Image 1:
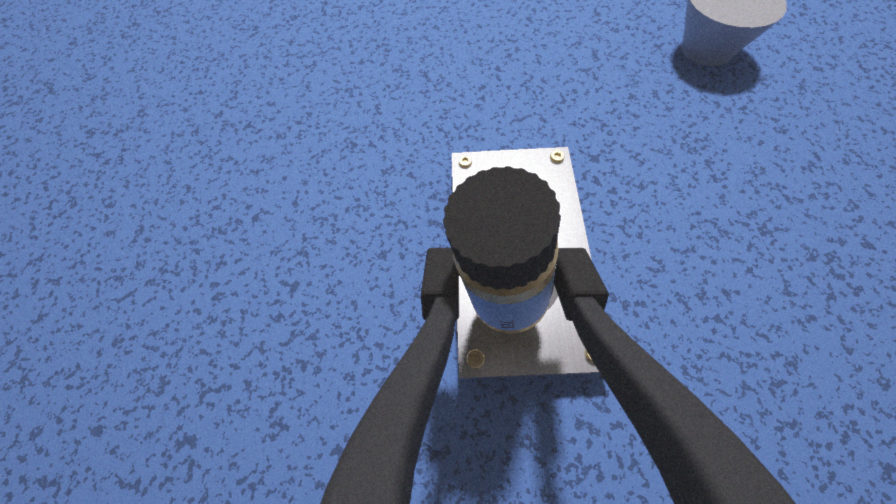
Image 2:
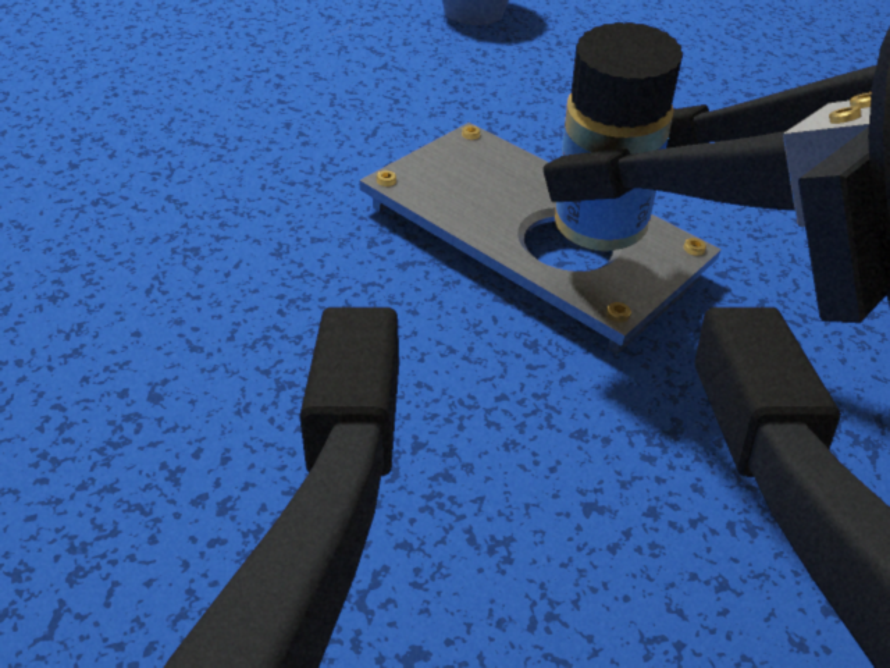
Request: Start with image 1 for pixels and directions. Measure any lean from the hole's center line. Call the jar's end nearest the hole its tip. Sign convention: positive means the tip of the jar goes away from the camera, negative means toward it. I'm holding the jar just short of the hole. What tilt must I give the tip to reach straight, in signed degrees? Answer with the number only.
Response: -3
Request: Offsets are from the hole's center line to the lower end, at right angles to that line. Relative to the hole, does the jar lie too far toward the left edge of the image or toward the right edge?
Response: It lies too far toward the left edge.
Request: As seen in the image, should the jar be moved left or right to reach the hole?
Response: Right
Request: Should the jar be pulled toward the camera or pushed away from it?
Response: pushed
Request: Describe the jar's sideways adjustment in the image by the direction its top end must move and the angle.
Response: Right, 7°
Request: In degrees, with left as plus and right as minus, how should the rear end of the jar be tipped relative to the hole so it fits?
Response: -7°
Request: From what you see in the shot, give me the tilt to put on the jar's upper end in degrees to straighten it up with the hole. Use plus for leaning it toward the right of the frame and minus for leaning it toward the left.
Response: 7°
